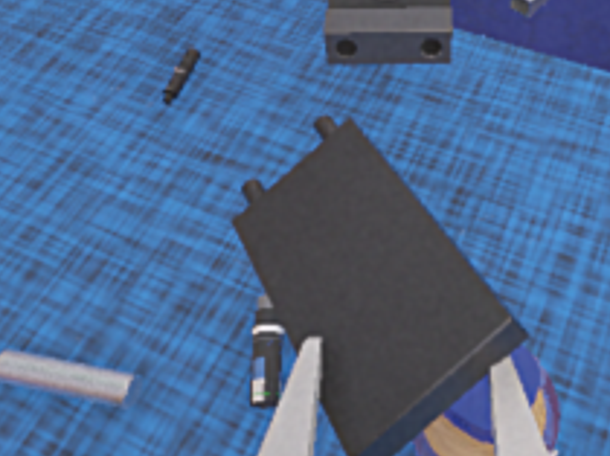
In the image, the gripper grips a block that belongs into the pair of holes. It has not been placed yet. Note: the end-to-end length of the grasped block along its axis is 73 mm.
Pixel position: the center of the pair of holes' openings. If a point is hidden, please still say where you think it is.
[388, 48]
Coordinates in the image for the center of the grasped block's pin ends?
[286, 154]
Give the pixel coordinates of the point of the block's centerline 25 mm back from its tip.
[328, 219]
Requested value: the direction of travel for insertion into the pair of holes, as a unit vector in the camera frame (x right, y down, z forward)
[-0.01, -0.69, 0.72]
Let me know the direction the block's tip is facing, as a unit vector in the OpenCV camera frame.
[-0.49, -0.56, 0.66]
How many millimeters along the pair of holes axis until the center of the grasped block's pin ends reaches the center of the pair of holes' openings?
34.0 mm
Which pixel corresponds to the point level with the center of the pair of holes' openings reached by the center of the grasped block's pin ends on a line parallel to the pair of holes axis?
[302, 68]
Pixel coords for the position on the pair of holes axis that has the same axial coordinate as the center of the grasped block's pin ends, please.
[385, 133]
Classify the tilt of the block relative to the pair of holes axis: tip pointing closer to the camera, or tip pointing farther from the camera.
farther
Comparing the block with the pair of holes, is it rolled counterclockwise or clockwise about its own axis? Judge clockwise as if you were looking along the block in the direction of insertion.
counterclockwise
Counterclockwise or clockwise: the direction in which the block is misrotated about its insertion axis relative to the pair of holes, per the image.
counterclockwise
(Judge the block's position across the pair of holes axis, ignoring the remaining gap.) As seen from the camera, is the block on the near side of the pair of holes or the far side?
far
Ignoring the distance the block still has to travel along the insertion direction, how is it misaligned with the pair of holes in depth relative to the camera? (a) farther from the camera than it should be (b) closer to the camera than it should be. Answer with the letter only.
a
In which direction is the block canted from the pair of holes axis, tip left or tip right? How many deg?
28° left
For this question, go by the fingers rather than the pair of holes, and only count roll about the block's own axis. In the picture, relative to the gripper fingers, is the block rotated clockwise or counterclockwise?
It's rotated counterclockwise.
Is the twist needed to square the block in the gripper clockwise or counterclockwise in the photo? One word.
clockwise
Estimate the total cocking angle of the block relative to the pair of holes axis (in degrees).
29
